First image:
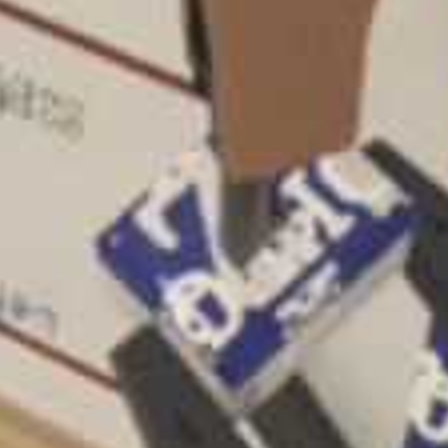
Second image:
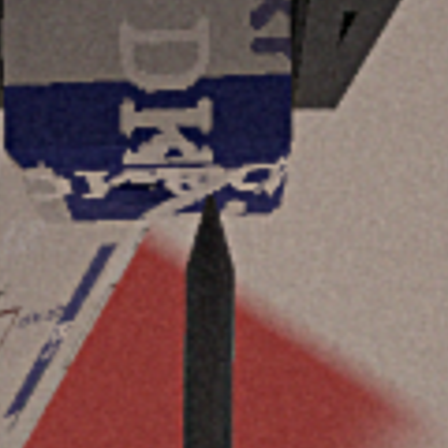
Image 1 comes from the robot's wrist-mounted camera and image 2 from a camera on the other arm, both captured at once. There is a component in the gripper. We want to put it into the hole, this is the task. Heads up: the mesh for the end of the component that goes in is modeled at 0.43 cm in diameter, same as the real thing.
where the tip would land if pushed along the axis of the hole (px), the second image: (210, 180)
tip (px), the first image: (239, 270)
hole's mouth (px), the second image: (137, 193)
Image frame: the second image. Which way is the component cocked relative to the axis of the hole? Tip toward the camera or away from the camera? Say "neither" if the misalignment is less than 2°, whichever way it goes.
neither
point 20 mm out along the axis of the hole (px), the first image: (267, 105)
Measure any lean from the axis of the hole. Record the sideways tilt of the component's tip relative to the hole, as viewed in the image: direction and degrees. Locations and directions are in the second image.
Right, 2°
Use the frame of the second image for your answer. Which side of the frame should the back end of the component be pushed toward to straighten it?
Right
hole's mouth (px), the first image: (266, 206)
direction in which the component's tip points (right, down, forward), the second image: [0.01, -1.00, 0.05]
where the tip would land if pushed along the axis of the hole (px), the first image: (239, 275)
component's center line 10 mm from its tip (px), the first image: (242, 222)
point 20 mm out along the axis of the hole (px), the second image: (142, 422)
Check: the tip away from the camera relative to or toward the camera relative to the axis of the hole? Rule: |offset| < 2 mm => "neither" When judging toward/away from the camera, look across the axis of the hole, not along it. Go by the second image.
toward
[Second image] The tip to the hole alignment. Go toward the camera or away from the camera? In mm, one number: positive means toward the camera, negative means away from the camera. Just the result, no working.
-3
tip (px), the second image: (210, 196)
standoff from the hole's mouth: 1 mm
